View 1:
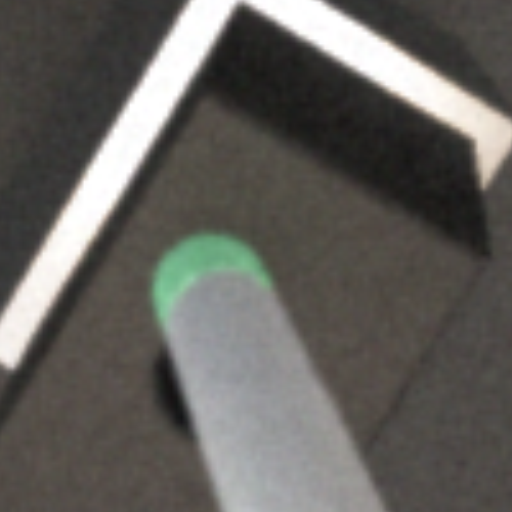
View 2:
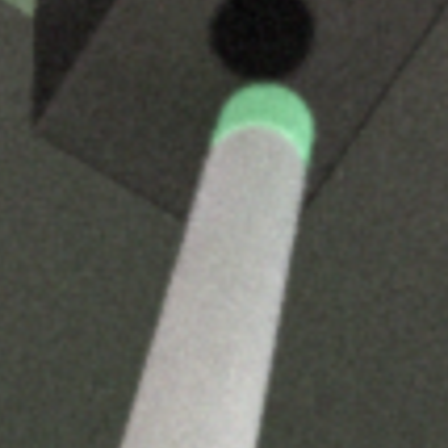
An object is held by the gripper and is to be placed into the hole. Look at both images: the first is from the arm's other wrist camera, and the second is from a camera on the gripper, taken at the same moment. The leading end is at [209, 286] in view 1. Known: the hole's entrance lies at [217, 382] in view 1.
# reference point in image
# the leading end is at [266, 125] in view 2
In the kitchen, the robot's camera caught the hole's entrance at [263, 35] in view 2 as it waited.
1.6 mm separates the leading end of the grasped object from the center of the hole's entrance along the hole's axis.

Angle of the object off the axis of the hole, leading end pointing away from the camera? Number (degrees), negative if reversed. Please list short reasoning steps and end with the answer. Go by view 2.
Leading end at [266, 125]
50 mm back along its center line: [204, 382]
If it were straight, that would be at [333, 386]
The difference has a component of 32.6 px closer to the camera
At about 15.25 px/mm, that's 32.6 / 15.25 = 2.1 mm
Its tail end leans asin(2.1 / 50) = 2° that way, so its leading end points farther from the camera
=> 2

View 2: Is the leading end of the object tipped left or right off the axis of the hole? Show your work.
Leading end at [266, 125]
50 mm back along its center line: [204, 382]
If it were straight, that would be at [333, 386]
The difference has a component of 123.4 px left
At about 16.74 px/mm, that's 123.4 / 16.74 = 7.4 mm
Its tail end leans asin(7.4 / 50) = 9° that way, so its leading end points right
=> Right

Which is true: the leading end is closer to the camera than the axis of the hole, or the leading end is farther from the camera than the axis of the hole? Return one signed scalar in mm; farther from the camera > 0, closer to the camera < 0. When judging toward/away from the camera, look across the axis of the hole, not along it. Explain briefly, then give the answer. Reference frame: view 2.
View 2: leading end at [266, 125], hole at [263, 35]
View 1: leading end at [209, 286], hole at [217, 382]
Let g be the gap along the axis, d the offset away from view 2's camera, and s the offset to the right in view 2
s ≈ -1.6 mm
In view 2 it looks 6.8 mm out along the axis: 0.29 g + 0.96 d + 0.01 s = 6.8
In view 1 it looks -6.0 mm out along the axis: 0.26 g - 0.84 d + 0.48 s = -6.0
Solving: g = 1.4 mm, d = 6.7 mm
=> 6.7

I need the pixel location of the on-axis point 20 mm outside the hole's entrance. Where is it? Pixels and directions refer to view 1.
[197, 467]

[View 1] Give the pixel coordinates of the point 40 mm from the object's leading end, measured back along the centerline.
[278, 455]

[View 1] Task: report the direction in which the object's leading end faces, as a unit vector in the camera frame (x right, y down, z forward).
[-0.17, -0.23, 0.96]

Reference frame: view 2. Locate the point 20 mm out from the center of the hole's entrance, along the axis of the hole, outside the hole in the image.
[285, 113]

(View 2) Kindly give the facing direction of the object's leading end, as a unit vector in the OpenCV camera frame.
[0.13, -0.37, 0.92]

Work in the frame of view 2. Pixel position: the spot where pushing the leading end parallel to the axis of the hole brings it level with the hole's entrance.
[265, 119]

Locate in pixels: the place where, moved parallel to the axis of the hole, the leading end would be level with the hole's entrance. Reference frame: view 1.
[210, 280]

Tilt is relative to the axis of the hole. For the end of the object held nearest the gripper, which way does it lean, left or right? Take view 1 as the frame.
right

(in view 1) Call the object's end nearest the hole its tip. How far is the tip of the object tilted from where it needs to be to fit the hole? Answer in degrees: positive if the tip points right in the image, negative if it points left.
-9°
